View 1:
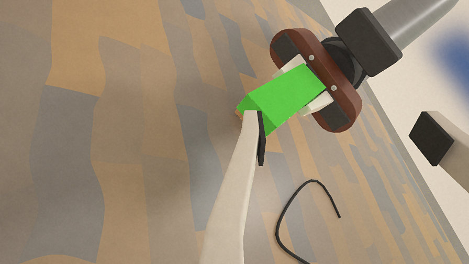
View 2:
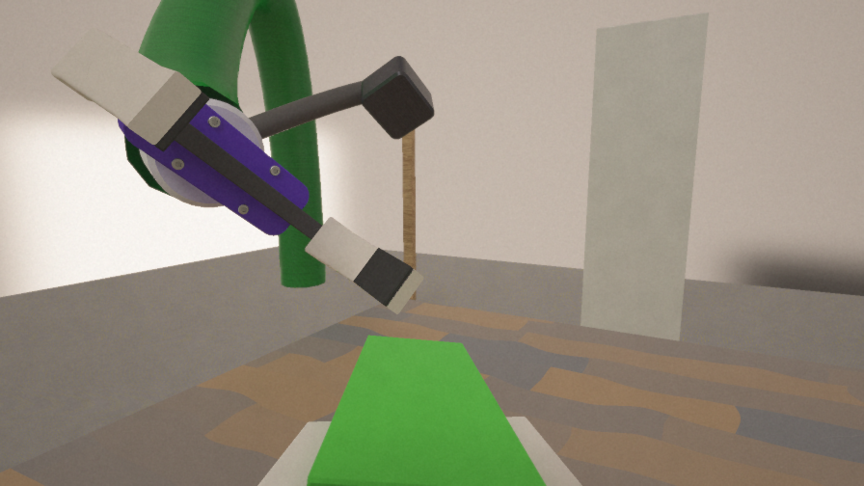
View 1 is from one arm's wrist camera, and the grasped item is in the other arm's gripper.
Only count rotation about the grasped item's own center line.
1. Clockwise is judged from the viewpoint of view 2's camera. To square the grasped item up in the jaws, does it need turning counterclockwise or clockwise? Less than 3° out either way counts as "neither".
counterclockwise

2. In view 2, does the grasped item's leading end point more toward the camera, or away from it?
away

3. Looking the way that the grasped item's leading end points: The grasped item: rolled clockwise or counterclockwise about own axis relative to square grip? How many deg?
6.2° clockwise

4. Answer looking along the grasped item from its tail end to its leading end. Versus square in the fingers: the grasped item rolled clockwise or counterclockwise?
clockwise

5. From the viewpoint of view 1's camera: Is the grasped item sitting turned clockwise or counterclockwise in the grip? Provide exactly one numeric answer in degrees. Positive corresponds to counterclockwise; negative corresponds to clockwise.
6.2
